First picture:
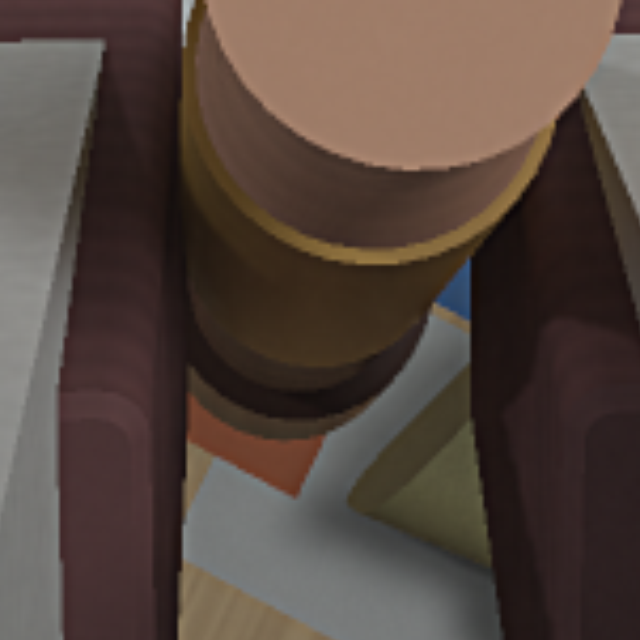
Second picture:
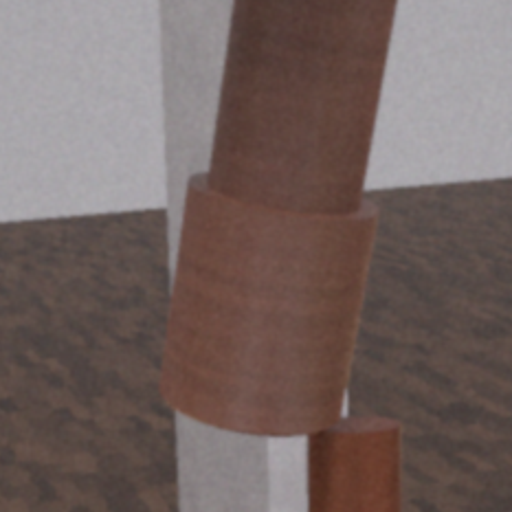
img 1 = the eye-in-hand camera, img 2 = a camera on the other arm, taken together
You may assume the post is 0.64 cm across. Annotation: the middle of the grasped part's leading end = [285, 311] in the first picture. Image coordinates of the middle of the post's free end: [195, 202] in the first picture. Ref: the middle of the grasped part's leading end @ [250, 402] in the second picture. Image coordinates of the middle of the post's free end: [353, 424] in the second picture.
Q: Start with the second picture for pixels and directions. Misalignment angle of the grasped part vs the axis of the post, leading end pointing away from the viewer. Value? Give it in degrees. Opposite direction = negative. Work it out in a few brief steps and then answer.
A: If it were straight, the grasped part would be seen about 81° from end-on
It's seen about 70° from end-on
Its back end leans 81 - 70 = 11° toward the viewer, so its leading end points away from the viewer
=> +11
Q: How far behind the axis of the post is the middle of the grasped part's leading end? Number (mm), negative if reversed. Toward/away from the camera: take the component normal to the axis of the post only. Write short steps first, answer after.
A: Leading end at [250, 402], post at [353, 424]
Gap along the axis ≈ 1.7 mm
Pushed straight on, it lands at [250, 426]
Its miss has a component of 0.9 px toward the viewer
Scale that way ≈ 2.63 px/mm
Offset = 0.9 / 2.63 = 0.3 mm
=> -0.3
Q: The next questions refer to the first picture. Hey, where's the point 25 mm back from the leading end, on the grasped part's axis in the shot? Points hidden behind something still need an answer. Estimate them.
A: [309, 244]
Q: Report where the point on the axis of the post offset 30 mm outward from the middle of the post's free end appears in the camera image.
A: [175, 290]
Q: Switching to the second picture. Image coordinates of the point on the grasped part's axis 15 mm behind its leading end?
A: [285, 184]
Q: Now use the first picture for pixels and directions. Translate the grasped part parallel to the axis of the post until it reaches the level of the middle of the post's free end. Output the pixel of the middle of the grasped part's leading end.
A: [285, 306]
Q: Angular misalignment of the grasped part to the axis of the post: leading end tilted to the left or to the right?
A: Left
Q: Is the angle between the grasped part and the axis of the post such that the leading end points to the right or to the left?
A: Left
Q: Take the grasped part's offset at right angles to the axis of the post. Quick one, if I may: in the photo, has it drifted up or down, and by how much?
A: Down, 5.2 mm
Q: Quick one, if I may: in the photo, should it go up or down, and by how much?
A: Up, 5.2 mm
